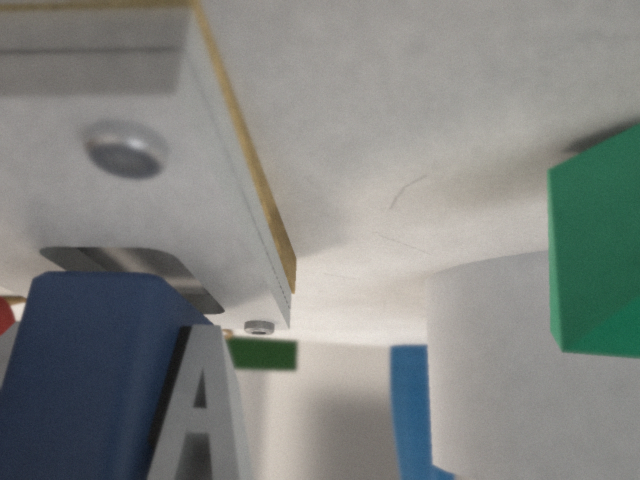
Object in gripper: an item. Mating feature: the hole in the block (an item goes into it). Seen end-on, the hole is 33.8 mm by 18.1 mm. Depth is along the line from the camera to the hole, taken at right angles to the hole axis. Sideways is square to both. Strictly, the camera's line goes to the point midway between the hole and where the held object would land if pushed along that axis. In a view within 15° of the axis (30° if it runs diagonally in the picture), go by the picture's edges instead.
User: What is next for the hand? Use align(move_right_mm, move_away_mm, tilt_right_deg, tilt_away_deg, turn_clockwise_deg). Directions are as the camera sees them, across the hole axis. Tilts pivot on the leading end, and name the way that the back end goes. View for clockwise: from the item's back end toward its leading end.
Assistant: align(0.2, 0.1, 0, 0, 0)

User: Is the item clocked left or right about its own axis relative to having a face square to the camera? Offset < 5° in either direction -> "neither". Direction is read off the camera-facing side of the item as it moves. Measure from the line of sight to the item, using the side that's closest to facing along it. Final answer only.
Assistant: left
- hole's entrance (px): (148, 287)
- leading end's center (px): (143, 304)
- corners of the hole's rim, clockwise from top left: (26, 246), (168, 247), (229, 314), (135, 312)
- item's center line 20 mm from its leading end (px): (117, 447)
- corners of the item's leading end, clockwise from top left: (34, 270), (156, 272), (218, 328), (135, 326)
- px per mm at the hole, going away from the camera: 1.7
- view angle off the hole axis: 74.6°
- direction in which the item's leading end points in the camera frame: [0.03, -0.91, 0.40]
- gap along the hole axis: 3 mm
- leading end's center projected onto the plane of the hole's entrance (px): (147, 287)
